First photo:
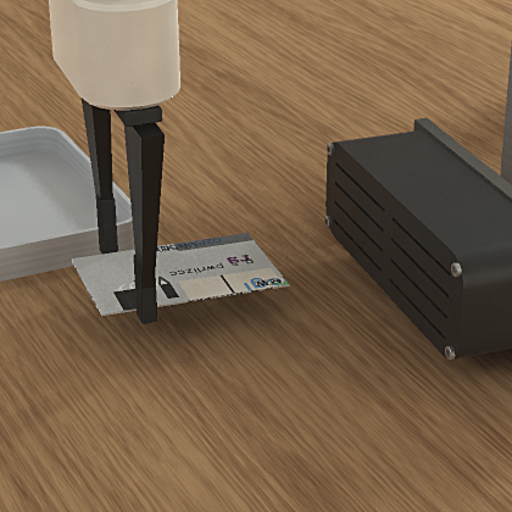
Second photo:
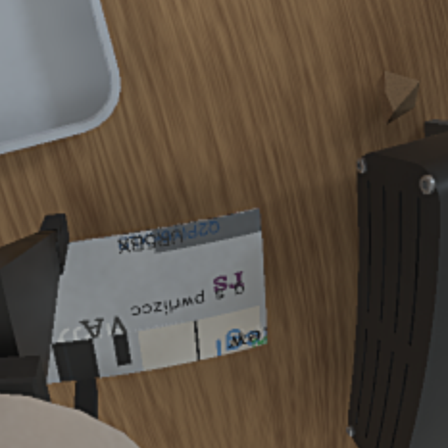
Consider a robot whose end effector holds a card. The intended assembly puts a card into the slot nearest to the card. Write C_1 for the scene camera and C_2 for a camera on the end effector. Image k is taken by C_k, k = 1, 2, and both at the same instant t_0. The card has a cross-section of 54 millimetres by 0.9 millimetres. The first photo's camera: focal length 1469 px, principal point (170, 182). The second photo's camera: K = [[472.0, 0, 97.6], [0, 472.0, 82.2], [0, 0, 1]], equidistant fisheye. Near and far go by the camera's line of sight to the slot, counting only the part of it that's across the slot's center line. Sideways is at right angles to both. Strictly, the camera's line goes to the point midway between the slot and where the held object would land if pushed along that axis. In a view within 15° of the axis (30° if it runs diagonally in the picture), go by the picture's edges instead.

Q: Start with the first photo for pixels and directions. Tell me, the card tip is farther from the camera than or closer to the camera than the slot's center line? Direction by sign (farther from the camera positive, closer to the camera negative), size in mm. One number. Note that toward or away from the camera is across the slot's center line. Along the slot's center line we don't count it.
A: 0
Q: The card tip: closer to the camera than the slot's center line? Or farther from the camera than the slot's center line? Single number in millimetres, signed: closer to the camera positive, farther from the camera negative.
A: 0
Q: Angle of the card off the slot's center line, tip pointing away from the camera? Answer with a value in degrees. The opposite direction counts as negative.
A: 0
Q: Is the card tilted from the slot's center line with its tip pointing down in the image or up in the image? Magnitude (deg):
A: 0°
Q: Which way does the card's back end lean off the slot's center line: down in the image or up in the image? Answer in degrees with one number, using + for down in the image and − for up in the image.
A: 0
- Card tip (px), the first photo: (268, 258)
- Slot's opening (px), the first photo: (356, 244)
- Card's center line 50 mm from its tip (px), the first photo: (163, 274)
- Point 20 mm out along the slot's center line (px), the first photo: (316, 251)
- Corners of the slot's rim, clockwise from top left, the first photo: (334, 219), (380, 268), (380, 271), (334, 222)
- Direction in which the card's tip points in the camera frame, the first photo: [0.96, -0.13, 0.27]
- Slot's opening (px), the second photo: (369, 249)
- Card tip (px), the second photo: (264, 280)
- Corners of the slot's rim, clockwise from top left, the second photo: (367, 182), (369, 182), (368, 310), (366, 309)
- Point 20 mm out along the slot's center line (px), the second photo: (324, 263)
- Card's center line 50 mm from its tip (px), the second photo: (122, 309)
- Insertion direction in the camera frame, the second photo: [0.99, -0.15, 0.03]
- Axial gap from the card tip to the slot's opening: 44 mm
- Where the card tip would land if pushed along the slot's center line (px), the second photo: (369, 249)
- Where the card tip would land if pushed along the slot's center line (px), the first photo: (356, 244)
